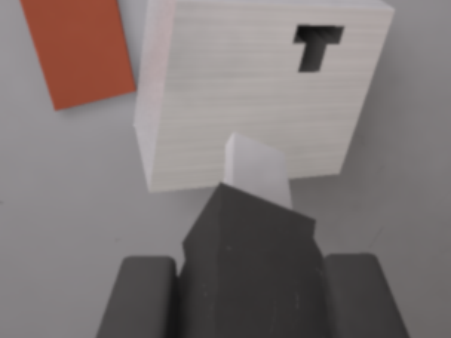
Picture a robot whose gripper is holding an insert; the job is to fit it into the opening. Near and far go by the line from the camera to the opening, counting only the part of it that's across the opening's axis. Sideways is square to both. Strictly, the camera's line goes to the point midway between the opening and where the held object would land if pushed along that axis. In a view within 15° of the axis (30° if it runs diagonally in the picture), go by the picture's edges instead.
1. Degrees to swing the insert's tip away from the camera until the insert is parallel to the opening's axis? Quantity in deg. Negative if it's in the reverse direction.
-13
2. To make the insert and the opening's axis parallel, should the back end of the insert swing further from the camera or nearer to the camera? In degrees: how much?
Further, 13 degrees
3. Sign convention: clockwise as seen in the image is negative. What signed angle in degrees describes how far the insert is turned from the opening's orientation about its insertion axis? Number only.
-16
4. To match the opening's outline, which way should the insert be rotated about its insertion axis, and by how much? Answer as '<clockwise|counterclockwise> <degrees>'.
counterclockwise 16
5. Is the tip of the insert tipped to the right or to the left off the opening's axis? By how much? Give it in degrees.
Right, 14 degrees
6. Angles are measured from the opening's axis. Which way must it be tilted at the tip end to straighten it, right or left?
left
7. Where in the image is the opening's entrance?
(314, 49)
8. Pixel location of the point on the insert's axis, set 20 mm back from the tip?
(247, 231)
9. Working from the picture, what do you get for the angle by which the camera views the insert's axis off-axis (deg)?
40 degrees
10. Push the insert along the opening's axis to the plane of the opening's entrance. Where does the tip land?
(218, 105)
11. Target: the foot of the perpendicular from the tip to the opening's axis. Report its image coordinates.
(358, 94)
